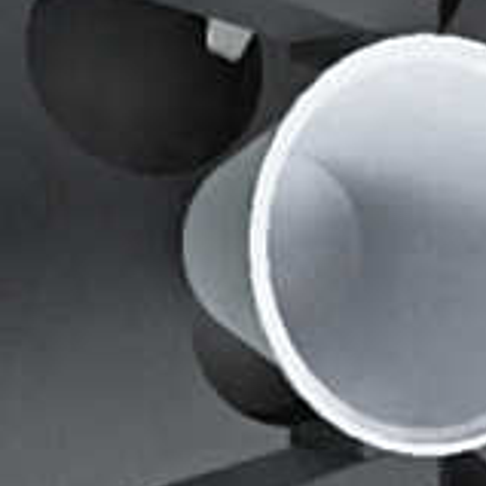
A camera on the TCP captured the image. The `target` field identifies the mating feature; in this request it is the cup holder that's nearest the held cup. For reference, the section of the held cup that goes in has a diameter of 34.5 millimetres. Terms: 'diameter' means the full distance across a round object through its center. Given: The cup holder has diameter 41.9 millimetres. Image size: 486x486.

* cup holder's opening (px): x=298, y=316
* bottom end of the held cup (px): x=278, y=244
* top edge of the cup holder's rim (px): x=294, y=206
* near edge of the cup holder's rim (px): x=190, y=323
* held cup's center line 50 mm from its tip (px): x=421, y=244
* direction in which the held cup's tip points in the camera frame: [-0.47, 0.00, 0.88]
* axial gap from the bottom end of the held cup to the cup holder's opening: 8 mm
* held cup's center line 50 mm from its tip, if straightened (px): x=420, y=223
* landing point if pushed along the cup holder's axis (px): x=263, y=246
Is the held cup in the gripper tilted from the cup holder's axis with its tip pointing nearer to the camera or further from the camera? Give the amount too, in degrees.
0°
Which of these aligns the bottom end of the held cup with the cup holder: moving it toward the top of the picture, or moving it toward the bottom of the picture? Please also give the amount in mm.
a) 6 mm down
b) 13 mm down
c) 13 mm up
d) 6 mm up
b
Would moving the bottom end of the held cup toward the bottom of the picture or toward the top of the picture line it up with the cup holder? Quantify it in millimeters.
down, 13 mm
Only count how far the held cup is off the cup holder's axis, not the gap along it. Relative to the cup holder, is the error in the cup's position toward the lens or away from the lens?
Toward the lens
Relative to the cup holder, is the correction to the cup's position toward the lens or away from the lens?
Away from the lens
